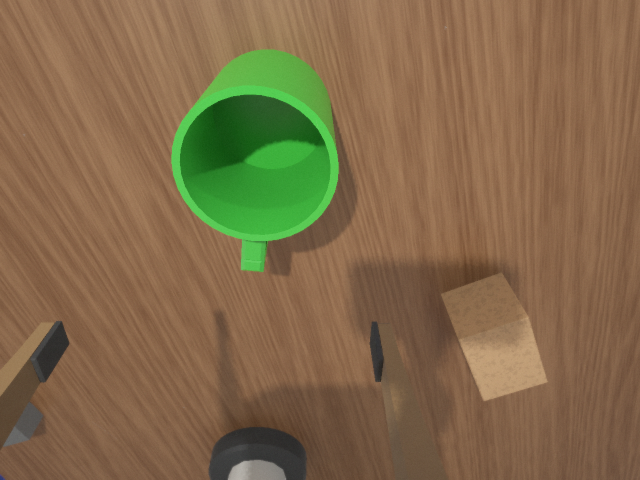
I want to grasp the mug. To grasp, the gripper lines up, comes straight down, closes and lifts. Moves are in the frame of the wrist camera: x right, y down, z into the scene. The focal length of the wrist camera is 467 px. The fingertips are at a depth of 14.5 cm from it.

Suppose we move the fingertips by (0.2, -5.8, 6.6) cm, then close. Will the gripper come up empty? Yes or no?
No
